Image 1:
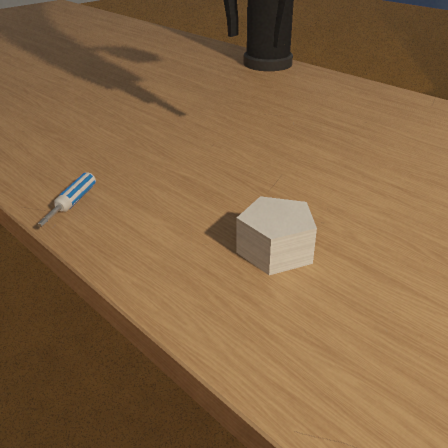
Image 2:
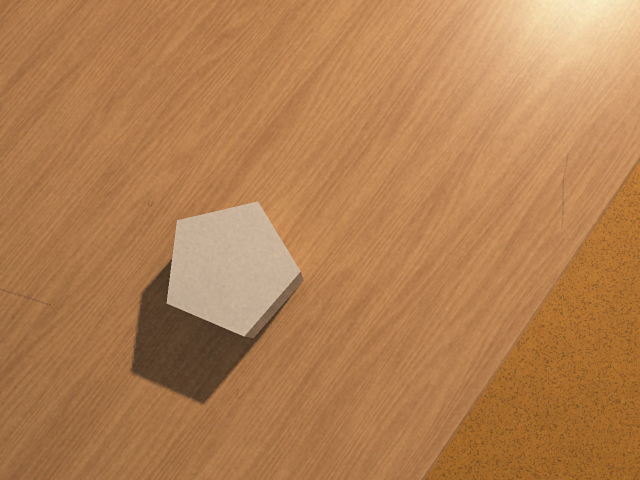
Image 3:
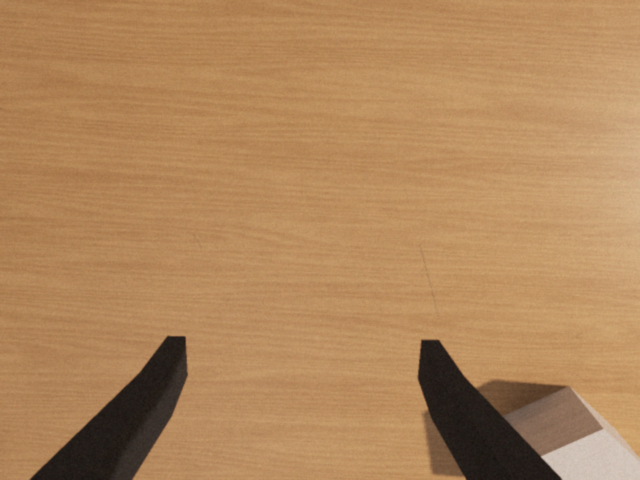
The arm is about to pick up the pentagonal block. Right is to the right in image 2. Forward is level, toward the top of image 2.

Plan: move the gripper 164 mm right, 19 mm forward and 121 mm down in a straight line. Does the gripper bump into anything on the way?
Yes.
